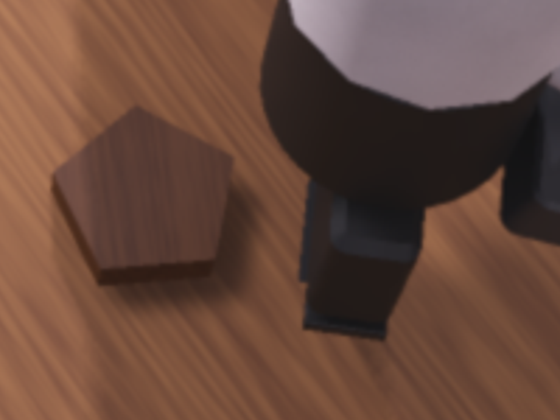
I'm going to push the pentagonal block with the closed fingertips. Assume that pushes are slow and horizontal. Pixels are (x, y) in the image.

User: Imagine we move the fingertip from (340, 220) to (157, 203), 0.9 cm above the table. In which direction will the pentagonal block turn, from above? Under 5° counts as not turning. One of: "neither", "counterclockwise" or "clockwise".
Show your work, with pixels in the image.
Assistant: In the image, it goes mostly left.
The center of mass is at (145, 201).
The push's line passes through the center of mass.
Pushing left, through the center of mass, slides it with almost no turn.
Answer: neither
